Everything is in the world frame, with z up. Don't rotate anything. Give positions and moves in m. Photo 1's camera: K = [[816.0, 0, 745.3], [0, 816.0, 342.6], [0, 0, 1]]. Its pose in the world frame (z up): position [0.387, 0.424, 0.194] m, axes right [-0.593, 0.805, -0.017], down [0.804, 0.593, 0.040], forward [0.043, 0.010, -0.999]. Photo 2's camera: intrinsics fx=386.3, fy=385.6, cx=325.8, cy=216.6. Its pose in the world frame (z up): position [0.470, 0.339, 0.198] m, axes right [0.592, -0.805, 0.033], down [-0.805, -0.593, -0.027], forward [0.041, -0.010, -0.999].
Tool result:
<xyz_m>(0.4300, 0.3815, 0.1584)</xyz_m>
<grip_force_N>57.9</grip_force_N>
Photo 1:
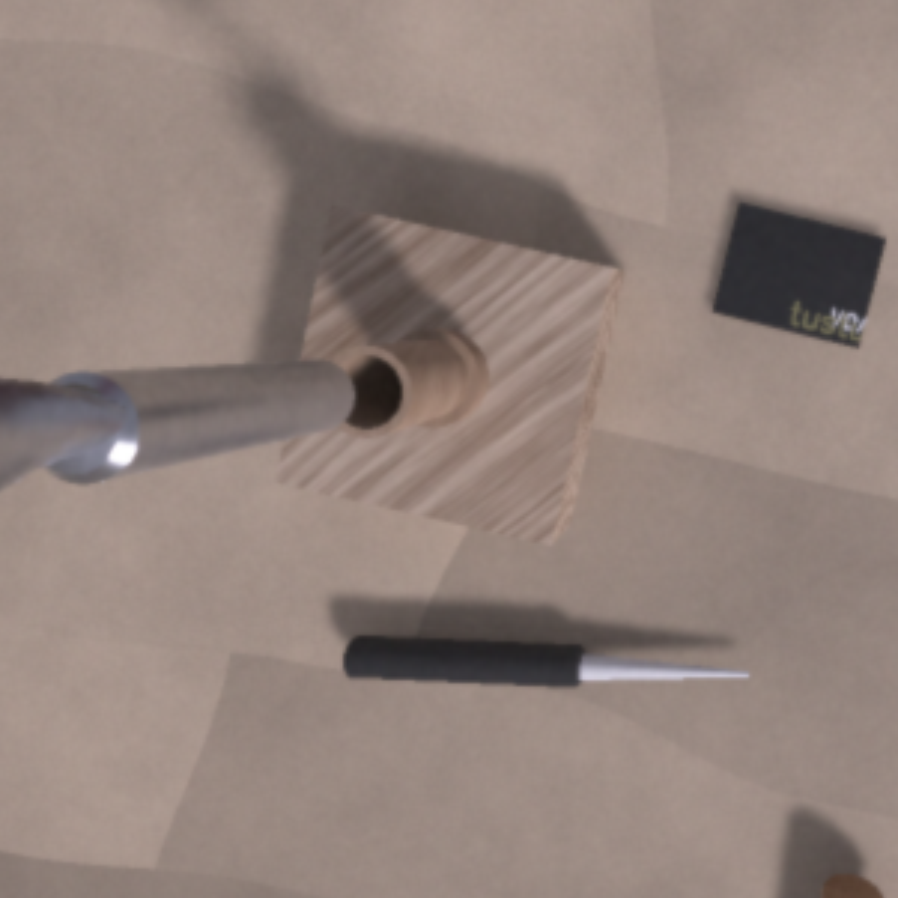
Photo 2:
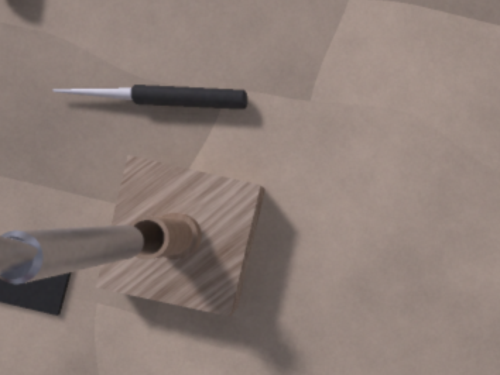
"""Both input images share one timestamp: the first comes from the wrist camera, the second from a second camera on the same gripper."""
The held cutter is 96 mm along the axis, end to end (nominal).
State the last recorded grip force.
57.9 N
